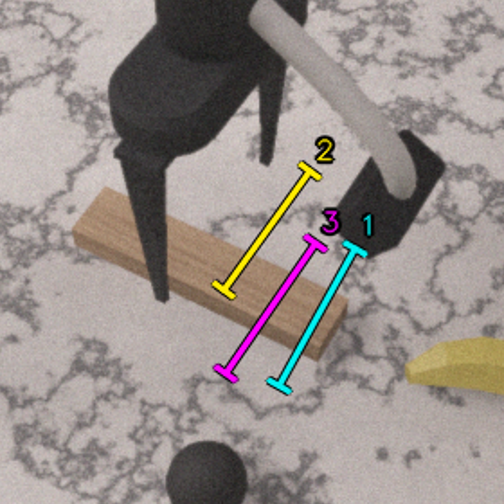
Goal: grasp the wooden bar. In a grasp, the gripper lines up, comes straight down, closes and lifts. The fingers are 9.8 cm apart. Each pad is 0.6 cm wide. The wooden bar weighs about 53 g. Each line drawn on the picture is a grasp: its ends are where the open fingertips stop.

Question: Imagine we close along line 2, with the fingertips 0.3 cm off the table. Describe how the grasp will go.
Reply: A finger hits the wooden bar on the way in.
